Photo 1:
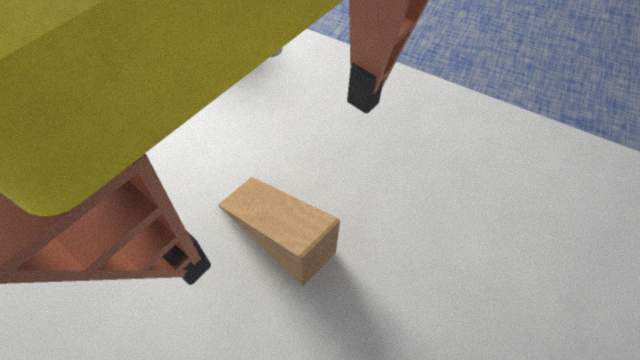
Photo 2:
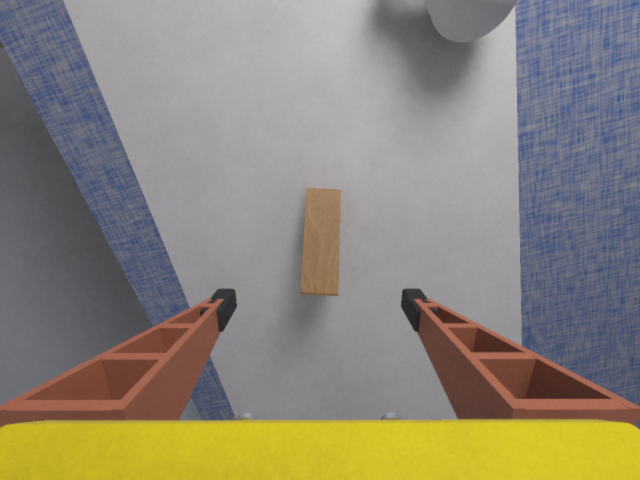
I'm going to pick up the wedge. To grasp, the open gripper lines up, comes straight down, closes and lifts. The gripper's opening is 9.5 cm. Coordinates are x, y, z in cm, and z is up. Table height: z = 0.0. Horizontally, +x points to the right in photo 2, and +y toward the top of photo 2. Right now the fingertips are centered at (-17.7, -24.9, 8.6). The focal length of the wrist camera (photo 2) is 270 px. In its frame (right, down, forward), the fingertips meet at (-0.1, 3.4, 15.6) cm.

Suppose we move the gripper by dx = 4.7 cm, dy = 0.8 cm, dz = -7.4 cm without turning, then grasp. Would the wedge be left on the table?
Yes

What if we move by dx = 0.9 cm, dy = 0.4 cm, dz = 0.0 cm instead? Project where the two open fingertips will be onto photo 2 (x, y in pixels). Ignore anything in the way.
(251, 291) and (417, 291)

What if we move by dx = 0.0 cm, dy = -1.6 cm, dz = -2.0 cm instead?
(247, 305) and (390, 305)

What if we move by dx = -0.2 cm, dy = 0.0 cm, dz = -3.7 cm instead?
(248, 272) and (382, 272)

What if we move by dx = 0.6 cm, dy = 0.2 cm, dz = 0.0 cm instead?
(246, 295) and (411, 294)

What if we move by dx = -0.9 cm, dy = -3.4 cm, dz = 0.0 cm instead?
(227, 348) and (382, 348)

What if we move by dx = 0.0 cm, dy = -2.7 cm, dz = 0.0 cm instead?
(240, 338) and (397, 338)

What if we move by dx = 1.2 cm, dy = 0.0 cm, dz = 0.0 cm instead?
(256, 298) and (421, 298)

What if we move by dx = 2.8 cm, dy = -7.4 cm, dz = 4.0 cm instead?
(281, 466) and (466, 466)
